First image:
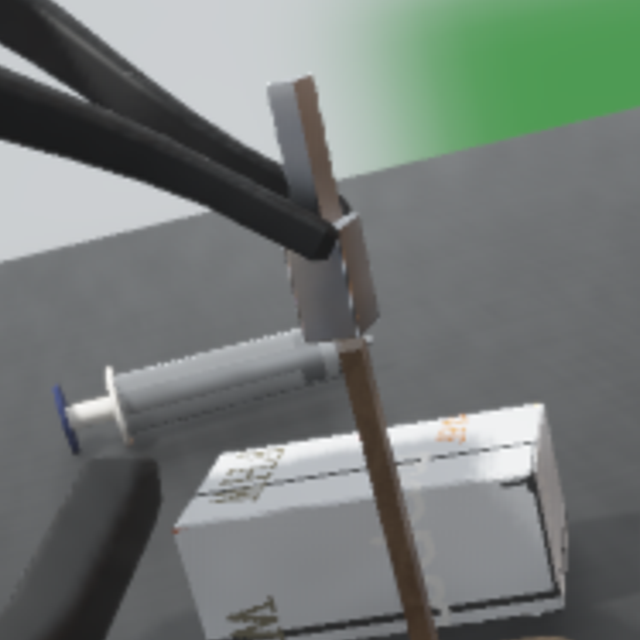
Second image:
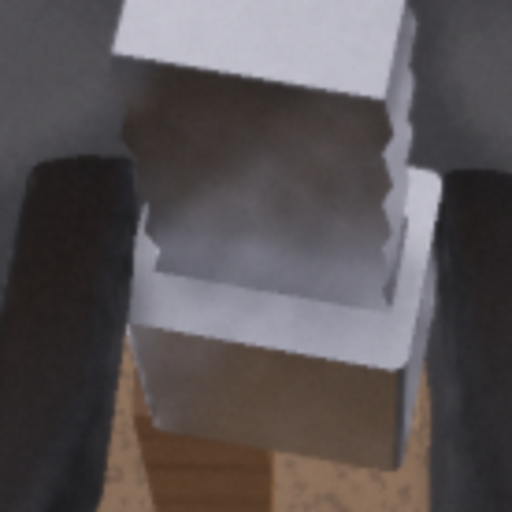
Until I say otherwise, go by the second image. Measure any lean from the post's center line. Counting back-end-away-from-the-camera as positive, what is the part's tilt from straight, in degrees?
2 degrees
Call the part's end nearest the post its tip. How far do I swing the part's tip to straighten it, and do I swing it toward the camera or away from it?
2°, away from the camera
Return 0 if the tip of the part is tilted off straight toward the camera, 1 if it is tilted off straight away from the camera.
0
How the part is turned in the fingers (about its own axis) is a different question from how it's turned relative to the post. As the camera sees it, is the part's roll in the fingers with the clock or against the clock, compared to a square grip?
with the clock
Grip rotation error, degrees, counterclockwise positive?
-10°
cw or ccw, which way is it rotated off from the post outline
cw
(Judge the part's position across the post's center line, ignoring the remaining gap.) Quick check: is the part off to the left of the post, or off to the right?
It's off to the right.
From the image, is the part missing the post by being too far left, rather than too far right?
No
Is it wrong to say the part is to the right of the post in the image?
No
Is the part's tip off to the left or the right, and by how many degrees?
The right, 2°
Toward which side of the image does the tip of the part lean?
Right
